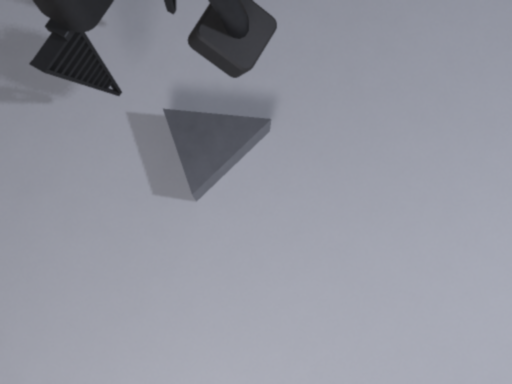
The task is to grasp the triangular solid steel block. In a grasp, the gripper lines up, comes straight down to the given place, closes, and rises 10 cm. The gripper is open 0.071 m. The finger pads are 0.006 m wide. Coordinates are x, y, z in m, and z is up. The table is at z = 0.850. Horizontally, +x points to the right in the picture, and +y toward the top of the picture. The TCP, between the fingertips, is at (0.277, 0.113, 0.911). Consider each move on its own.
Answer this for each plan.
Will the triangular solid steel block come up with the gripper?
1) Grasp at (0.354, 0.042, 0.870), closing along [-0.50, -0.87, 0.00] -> No.
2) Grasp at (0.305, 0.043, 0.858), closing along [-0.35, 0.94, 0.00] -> No.
